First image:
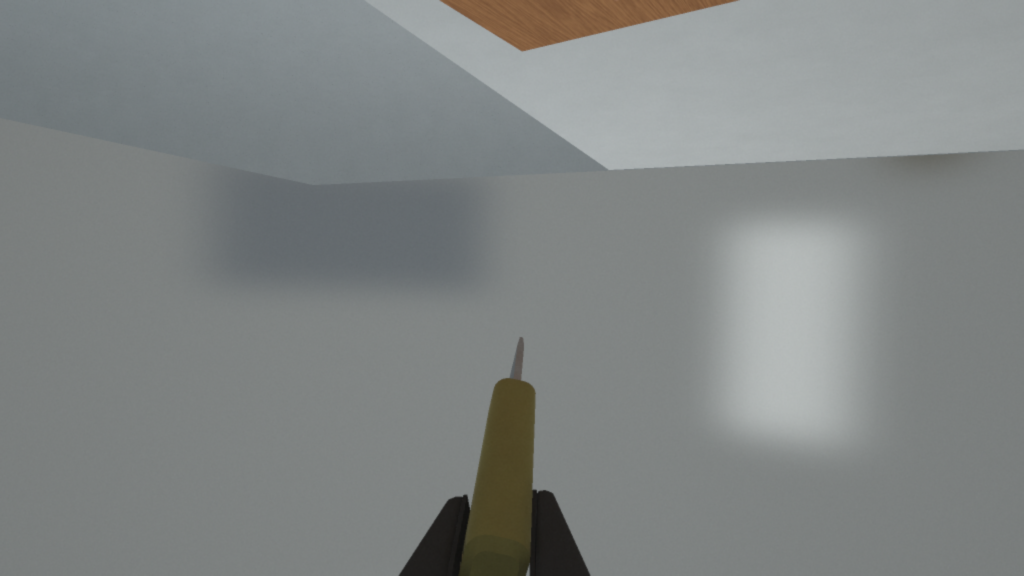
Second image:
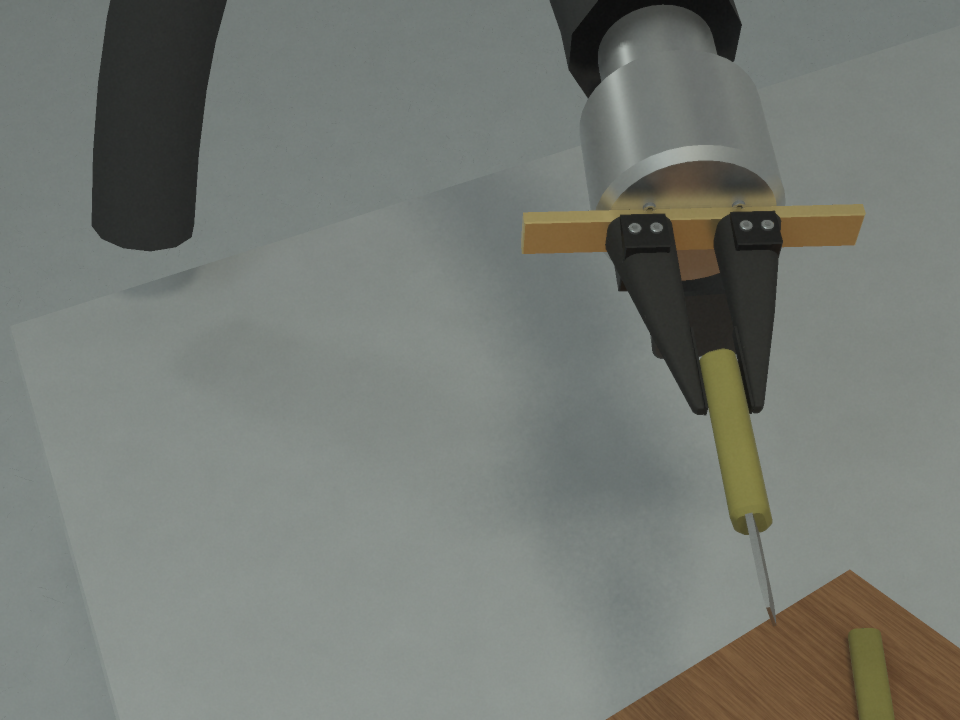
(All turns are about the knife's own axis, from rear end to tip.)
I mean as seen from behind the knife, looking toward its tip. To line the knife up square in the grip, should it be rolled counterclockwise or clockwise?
Counterclockwise

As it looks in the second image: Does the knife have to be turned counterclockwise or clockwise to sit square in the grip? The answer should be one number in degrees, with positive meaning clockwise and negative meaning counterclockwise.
20

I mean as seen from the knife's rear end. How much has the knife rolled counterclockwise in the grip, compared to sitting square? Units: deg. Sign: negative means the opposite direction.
-20

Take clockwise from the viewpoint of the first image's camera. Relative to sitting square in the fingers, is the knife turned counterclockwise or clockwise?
Clockwise
